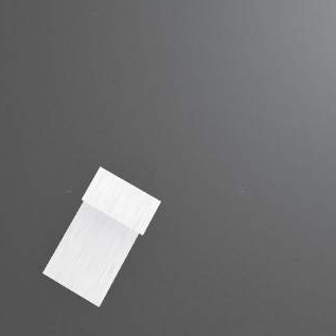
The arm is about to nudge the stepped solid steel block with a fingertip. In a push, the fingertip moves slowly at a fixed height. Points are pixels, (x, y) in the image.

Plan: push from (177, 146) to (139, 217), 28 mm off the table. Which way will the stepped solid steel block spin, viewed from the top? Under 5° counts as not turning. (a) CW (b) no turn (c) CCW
a
